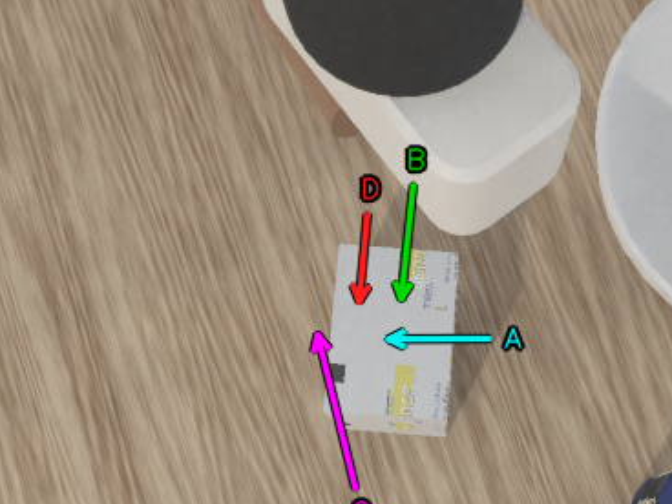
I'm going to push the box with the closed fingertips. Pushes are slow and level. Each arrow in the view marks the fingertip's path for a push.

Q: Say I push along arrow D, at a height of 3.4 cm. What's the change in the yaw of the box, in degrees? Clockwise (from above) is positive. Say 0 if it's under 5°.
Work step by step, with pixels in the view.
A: The push goes from (367, 215) to (359, 301).
In the view, it goes mostly down.
The center of mass is at (395, 346).
The push's line passes left of the center of mass.
Pushing down, left of the center of mass, turns it counterclockwise.
Answer: -21
